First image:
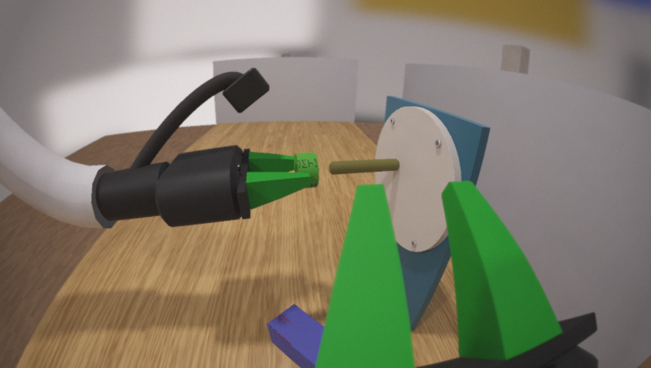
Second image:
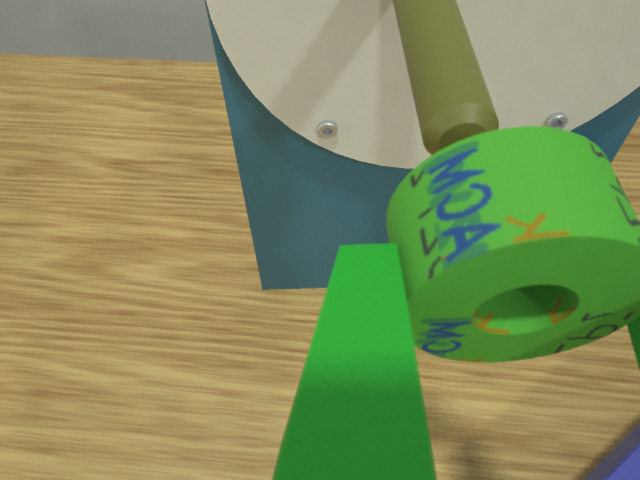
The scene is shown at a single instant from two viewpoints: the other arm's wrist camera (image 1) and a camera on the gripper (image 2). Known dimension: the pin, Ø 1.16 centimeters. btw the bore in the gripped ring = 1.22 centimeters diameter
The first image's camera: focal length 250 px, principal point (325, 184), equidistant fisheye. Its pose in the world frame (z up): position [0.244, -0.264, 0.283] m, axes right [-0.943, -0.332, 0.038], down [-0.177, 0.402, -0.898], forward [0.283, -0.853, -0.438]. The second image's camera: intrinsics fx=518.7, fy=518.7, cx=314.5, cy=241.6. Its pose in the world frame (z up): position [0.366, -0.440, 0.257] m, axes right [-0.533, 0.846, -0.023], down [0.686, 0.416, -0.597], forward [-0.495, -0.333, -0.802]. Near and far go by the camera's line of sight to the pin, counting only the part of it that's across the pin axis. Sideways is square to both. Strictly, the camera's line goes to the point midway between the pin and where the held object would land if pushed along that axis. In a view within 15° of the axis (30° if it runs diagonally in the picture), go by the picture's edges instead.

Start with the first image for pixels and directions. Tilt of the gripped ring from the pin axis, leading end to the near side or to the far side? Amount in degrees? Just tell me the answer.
0°
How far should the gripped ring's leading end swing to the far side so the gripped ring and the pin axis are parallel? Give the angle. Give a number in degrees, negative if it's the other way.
0
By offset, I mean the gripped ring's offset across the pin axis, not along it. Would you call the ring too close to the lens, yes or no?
Yes
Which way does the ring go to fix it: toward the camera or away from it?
Away from the camera, 1.6 mm.
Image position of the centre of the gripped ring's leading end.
(315, 169)
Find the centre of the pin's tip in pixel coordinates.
(329, 168)
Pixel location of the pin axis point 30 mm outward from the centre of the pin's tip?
(295, 170)
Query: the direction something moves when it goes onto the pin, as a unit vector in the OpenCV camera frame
[0.97, -0.07, 0.24]
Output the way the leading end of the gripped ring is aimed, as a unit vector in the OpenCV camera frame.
[0.97, -0.07, 0.24]
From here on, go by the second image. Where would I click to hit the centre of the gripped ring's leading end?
(493, 207)
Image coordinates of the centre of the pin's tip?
(462, 142)
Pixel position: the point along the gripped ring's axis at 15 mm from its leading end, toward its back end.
(522, 303)
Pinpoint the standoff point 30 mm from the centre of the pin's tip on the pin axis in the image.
(511, 316)
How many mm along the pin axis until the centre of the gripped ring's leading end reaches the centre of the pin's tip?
13.3 mm
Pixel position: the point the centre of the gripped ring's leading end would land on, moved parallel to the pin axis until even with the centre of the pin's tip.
(473, 141)
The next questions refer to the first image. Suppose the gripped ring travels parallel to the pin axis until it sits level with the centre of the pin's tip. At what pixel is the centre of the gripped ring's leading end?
(330, 168)
